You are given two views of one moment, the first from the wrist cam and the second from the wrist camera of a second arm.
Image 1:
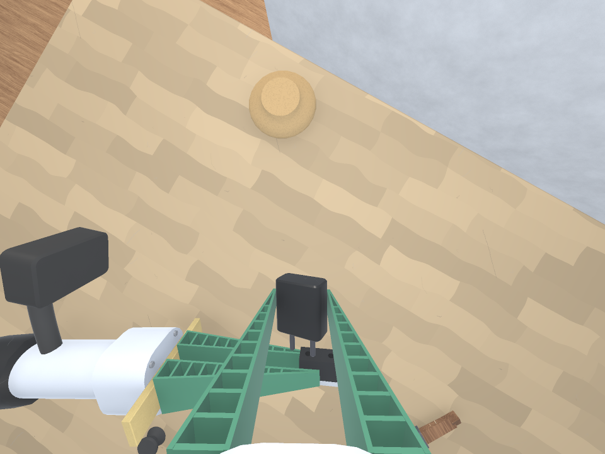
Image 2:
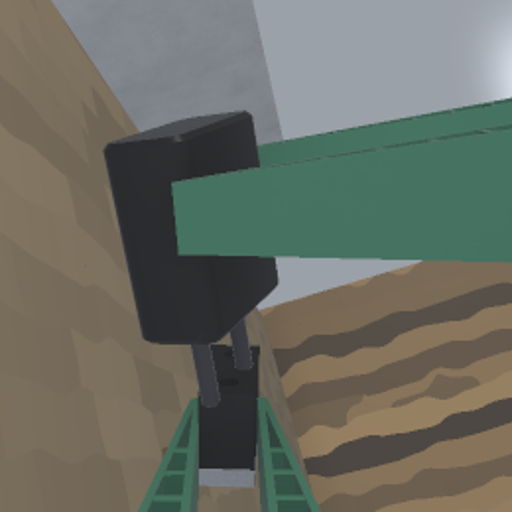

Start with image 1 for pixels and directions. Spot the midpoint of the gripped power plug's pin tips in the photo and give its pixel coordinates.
[302, 352]

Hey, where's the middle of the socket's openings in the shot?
[319, 354]

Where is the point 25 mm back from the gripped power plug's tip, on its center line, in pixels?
[301, 323]

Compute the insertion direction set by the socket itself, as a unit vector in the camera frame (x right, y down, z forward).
[-0.01, 0.96, 0.29]

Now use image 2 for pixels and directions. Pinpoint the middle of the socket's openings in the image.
[231, 367]

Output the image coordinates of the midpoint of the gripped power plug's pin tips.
[228, 384]

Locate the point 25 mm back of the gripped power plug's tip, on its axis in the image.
[211, 287]

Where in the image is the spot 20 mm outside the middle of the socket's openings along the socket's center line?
[231, 293]

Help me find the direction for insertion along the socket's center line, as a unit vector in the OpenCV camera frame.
[0.00, 0.98, 0.21]

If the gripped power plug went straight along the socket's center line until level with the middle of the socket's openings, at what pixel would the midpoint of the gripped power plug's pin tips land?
[228, 390]

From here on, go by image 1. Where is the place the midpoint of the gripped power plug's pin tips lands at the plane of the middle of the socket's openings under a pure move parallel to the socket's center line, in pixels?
[302, 353]

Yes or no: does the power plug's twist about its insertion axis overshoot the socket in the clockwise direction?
Yes

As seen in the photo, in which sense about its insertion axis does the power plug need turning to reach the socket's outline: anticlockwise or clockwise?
anticlockwise

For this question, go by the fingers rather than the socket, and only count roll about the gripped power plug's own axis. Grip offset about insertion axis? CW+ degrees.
+27.1°

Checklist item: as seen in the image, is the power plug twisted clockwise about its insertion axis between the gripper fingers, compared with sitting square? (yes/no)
Yes

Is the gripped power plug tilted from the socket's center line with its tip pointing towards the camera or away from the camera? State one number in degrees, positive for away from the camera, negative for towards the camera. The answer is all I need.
-9.6

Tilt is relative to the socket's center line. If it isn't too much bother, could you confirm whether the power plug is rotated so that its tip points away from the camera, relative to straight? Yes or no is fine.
No

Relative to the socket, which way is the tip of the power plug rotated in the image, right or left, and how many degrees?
Right, 1.9 degrees

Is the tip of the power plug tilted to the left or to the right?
The tip is tilted to the right.

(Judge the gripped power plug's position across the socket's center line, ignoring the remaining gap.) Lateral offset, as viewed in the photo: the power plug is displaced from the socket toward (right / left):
Left

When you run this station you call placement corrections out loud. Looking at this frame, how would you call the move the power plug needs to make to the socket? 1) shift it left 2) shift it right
2

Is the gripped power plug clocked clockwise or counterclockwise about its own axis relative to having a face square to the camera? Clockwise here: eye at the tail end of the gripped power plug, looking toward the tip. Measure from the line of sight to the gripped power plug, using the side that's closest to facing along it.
Clockwise

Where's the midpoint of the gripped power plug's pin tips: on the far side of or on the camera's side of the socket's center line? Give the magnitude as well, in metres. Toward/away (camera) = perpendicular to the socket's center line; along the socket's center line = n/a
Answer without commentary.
0.0003 m to the far side

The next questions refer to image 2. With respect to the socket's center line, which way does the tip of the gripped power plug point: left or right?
Right

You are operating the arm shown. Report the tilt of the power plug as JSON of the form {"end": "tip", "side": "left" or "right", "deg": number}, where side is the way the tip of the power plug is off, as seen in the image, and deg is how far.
{"end": "tip", "side": "right", "deg": 9.7}
